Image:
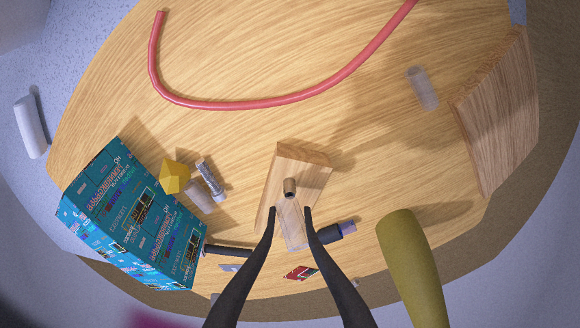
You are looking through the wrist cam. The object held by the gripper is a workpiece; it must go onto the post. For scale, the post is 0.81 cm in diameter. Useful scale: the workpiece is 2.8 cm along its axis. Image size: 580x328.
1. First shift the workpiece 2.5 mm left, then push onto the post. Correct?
No. That move goes the wrong way. Swing the workpiece's back end 14° left and 18° toward the camera, pivoting on its leading end. Move the workpiece 2.5 mm right. Then guide it straight on.
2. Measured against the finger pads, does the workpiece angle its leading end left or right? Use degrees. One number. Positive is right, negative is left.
-16
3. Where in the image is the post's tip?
(289, 195)
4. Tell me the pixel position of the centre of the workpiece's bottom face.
(286, 202)
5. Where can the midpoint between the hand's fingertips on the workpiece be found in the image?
(289, 208)
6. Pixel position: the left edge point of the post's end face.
(284, 195)
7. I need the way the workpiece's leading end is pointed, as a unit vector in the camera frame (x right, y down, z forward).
[-0.28, -0.77, 0.57]
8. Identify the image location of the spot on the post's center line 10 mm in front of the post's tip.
(290, 208)
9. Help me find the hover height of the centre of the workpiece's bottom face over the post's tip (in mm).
5.3 mm
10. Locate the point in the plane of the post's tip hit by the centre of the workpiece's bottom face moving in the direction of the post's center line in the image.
(285, 195)
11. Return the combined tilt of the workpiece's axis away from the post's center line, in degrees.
23°
